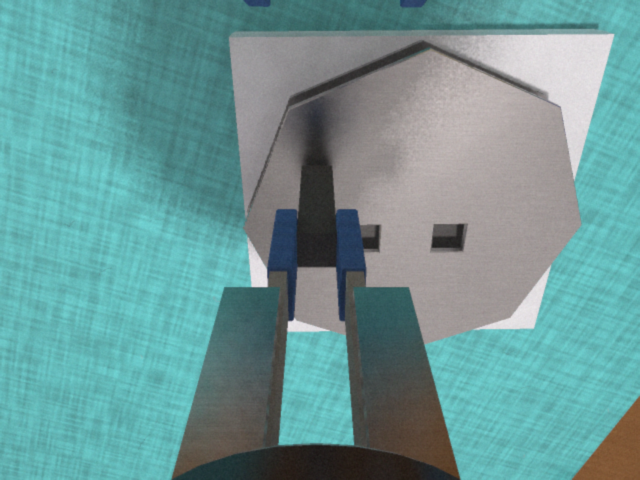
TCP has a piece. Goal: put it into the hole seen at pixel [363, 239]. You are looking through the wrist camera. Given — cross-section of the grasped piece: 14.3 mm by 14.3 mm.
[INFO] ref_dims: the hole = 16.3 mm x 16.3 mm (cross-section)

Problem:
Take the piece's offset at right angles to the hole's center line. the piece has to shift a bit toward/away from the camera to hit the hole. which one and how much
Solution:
away, 37.4 mm
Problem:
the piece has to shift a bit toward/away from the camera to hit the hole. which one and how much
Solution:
away, 37.4 mm
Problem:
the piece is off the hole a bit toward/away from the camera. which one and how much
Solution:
toward, 37.4 mm
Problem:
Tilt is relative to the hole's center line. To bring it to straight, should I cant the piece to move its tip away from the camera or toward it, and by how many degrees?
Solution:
Tip toward the camera, 2°
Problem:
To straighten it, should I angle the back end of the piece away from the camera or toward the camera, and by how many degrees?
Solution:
Away from the camera, 2 degrees
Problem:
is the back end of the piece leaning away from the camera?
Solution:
no
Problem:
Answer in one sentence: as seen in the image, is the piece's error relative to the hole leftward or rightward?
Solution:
Its error is leftward.
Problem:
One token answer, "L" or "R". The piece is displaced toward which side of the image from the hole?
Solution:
L
